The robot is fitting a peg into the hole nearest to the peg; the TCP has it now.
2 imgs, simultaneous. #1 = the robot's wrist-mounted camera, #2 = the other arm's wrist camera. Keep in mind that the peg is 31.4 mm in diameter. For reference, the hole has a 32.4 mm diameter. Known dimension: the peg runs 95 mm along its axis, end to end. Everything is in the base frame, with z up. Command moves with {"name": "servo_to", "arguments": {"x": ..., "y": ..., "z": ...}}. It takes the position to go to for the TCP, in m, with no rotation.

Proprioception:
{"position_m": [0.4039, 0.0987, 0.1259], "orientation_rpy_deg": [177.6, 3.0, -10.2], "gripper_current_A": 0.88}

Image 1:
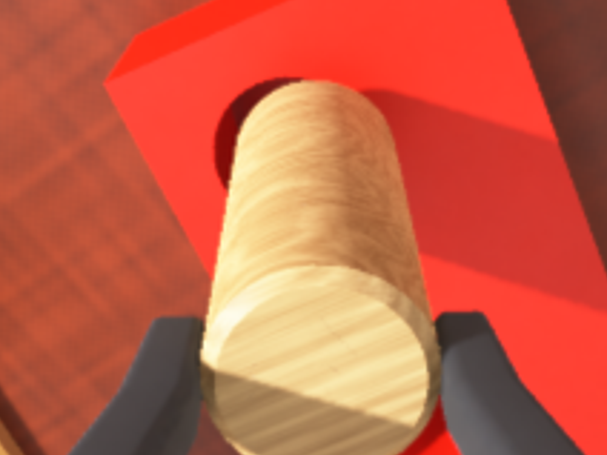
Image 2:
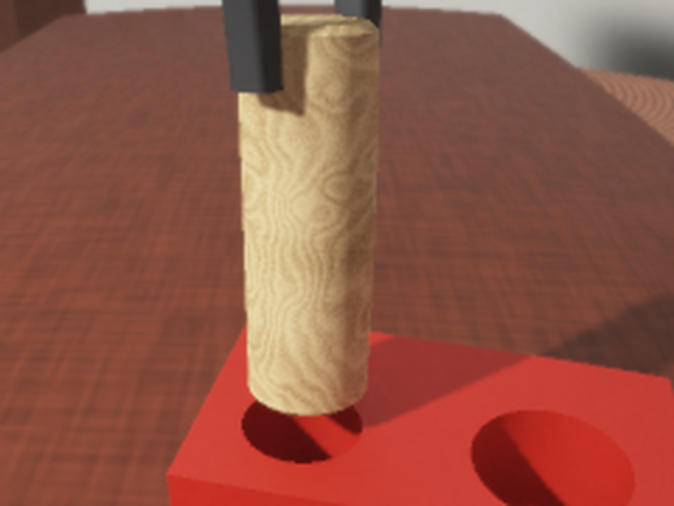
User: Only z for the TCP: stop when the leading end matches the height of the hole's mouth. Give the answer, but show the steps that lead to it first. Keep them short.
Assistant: Now at [0.4039, 0.0987, 0.1259]
Move by [0.0000, 0.0000, -0.0076]
x: 0.4039 + 0.0000 = 0.4039
y: 0.0987 + 0.0000 = 0.0987
z: 0.1259 - 0.0076 = 0.1183
Final answer: {"name": "servo_to", "arguments": {"x": 0.4039, "y": 0.0987, "z": 0.1183}}
